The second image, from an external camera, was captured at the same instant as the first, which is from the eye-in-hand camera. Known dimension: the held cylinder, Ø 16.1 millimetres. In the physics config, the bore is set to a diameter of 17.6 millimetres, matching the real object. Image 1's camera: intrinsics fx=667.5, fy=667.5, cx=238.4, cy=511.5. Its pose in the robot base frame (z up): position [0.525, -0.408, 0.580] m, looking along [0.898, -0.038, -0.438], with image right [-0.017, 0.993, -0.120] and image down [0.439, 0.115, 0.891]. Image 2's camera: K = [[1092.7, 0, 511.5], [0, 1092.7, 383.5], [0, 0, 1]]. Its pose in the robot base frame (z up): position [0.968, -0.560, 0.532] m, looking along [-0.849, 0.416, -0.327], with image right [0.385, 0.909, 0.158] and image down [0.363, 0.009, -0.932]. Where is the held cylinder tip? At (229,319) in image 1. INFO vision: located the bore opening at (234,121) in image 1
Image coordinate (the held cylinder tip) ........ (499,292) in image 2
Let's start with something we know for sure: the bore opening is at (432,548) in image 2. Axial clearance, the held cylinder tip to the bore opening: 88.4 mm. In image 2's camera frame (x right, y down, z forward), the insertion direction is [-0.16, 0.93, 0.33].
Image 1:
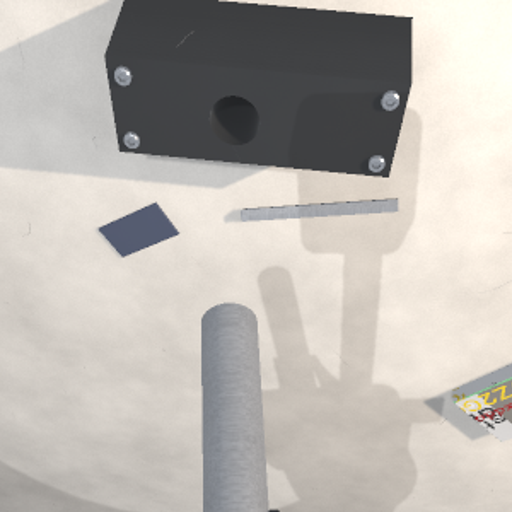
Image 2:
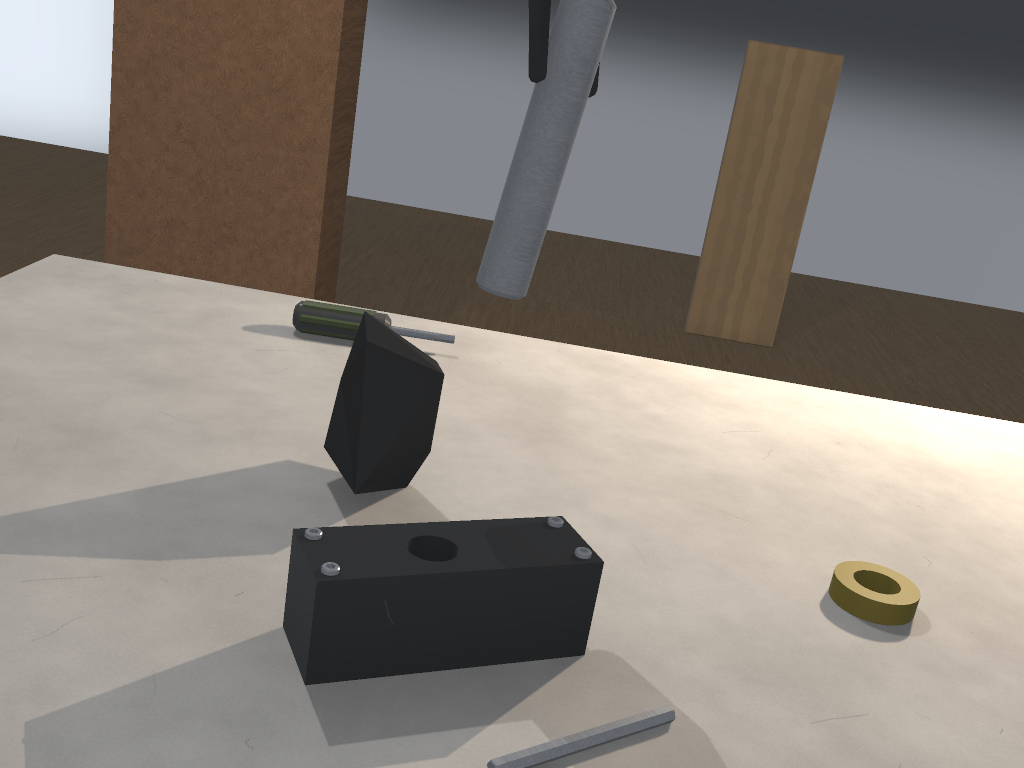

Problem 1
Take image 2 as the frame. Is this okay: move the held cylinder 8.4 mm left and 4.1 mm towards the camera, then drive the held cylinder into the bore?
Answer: Not yet. Swing the held cylinder's tail end 8° left and 4° towards the camera, pivoting on its tip. Then make that move, and push it straight in.
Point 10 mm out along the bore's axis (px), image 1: (231,140)
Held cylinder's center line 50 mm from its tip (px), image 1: (234,471)
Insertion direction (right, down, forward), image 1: [0.12, -0.89, 0.44]
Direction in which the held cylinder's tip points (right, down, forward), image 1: [-0.03, -0.89, 0.45]
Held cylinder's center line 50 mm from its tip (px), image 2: (548,132)
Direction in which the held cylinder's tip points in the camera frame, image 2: [-0.29, 0.92, 0.25]
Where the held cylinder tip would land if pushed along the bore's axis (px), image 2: (458,546)
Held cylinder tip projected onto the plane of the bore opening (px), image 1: (261,122)
